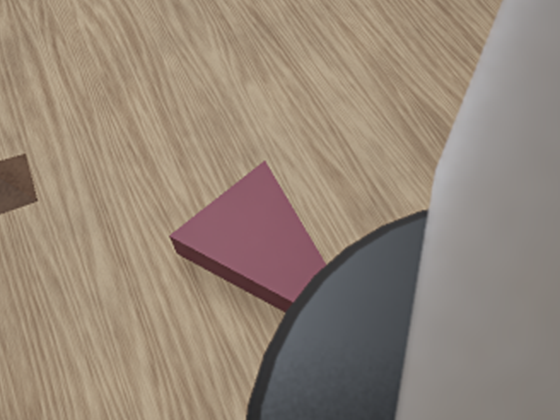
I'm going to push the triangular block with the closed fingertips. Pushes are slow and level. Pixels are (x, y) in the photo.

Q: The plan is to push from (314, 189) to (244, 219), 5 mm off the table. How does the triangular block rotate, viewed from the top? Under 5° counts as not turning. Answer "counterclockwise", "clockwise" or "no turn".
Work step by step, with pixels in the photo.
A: In the photo, it goes mostly left.
The center of mass is at (266, 250). Projected to the push's height, it's at (266, 255).
The push's line passes above the center of mass.
Pushing left, above the center of mass, turns it counterclockwise.
Answer: counterclockwise
